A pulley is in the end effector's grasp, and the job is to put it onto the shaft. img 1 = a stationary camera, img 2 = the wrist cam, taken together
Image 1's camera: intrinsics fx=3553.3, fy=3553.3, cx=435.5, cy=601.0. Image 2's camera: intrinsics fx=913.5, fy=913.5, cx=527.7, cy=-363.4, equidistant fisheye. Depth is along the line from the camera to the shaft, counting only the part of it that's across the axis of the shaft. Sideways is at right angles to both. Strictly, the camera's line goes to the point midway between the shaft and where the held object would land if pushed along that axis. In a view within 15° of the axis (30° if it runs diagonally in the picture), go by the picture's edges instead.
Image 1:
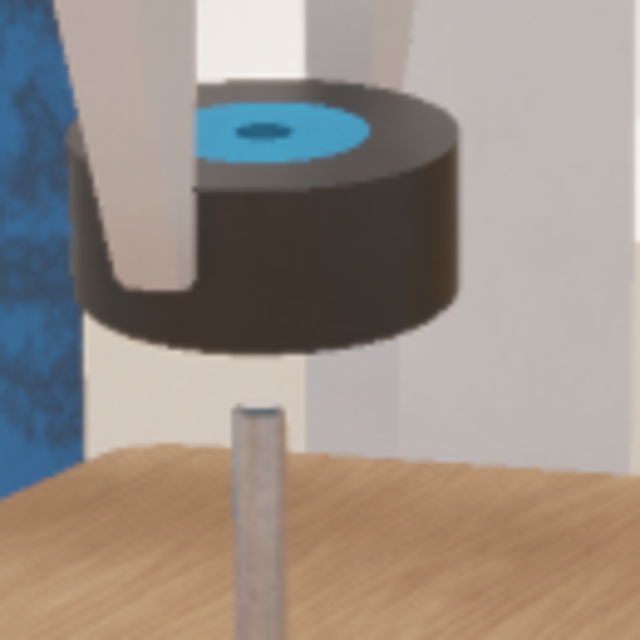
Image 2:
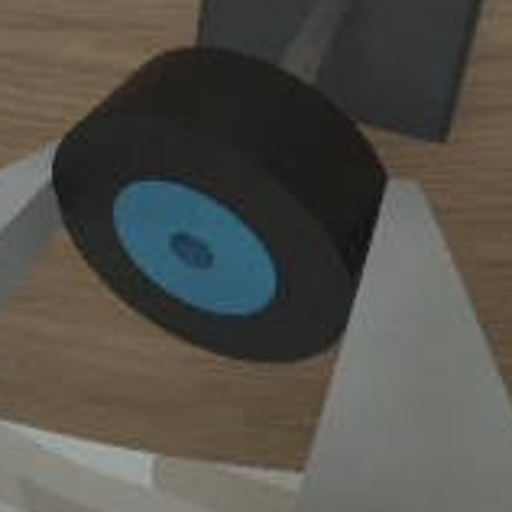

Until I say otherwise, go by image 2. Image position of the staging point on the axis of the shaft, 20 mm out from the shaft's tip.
(238, 187)
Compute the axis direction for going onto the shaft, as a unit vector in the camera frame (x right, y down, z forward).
[0.00, -0.02, 1.00]
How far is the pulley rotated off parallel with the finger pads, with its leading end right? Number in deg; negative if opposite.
9.5
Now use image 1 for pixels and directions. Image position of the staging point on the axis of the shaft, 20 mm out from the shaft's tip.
(257, 239)
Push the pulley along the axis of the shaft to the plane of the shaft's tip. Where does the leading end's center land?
(268, 405)
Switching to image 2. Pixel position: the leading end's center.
(250, 172)
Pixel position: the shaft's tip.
(272, 121)
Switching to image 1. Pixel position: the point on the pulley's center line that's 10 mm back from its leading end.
(265, 212)
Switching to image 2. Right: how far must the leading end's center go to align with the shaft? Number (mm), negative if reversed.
-0.5
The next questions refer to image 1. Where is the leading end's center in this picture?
(267, 292)
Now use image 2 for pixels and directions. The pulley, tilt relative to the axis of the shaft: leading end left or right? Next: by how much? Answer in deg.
6.6° right
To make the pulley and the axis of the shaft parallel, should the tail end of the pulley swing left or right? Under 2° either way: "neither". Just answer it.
right
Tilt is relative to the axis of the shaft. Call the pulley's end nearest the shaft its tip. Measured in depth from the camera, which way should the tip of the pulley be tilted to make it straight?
Away from the camera
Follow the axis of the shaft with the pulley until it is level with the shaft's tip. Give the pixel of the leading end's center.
(273, 127)
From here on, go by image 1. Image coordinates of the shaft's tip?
(258, 404)
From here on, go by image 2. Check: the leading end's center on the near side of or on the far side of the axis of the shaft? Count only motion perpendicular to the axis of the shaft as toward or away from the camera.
far side
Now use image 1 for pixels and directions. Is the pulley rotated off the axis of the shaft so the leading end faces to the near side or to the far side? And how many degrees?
10.2° to the far side
